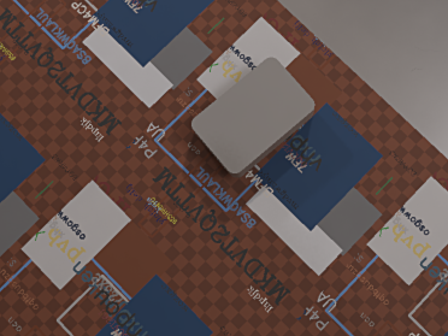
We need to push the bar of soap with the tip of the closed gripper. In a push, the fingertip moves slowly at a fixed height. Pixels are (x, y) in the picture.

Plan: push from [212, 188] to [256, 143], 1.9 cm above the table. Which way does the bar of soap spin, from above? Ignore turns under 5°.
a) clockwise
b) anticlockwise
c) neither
b
